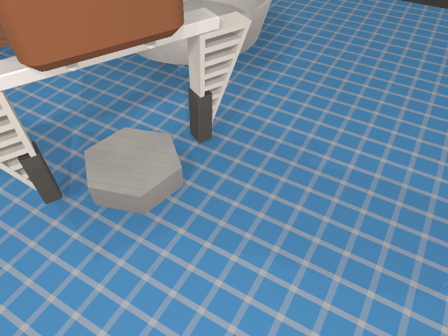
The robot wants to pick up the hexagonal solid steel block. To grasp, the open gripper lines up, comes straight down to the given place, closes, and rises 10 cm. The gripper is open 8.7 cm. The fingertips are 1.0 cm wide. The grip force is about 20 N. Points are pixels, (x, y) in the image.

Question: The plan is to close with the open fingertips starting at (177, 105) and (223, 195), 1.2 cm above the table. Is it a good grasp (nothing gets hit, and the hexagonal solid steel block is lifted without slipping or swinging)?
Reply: No.
